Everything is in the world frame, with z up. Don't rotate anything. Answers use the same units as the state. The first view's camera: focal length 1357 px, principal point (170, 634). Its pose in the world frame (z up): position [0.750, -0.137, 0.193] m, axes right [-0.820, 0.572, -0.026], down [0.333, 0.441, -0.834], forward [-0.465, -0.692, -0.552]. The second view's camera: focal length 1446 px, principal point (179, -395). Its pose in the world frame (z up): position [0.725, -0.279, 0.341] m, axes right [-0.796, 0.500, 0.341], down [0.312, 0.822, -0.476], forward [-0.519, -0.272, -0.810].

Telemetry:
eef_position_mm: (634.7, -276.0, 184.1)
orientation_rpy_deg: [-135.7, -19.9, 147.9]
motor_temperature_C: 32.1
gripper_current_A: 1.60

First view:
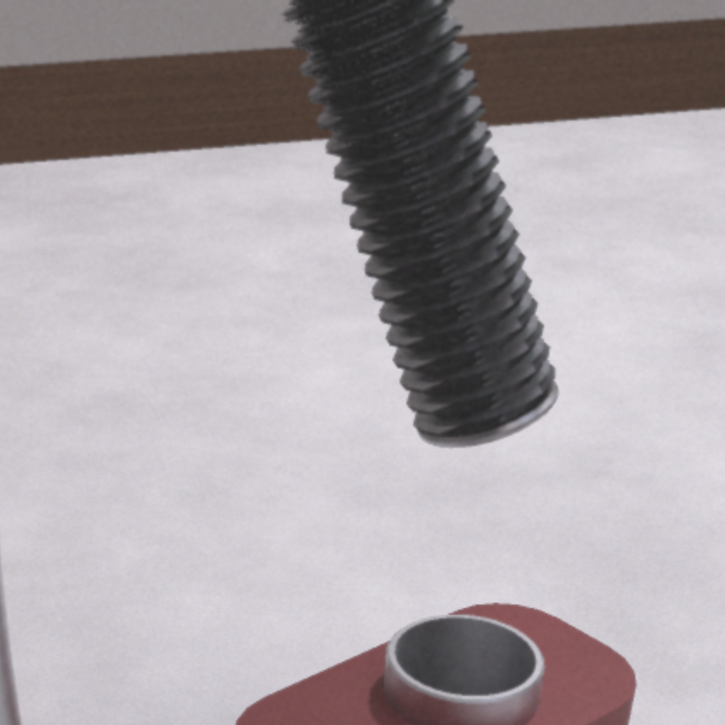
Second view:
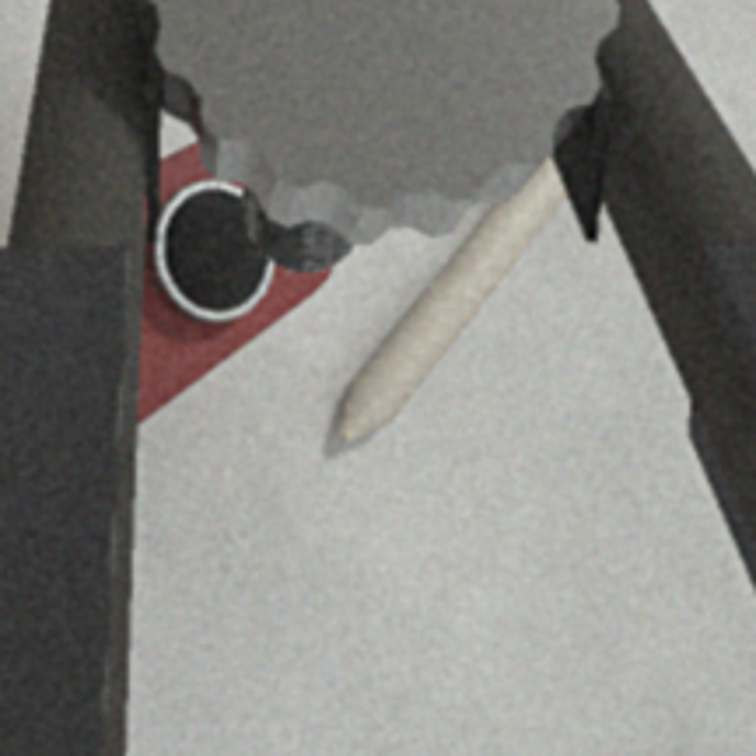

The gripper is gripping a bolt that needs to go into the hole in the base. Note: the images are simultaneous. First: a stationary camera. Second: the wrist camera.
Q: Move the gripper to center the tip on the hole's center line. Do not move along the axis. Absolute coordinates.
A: (635.6, -274.4, 184.1)
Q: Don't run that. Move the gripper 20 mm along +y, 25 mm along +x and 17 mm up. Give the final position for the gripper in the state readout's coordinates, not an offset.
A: (659.7, -256.0, 201.1)
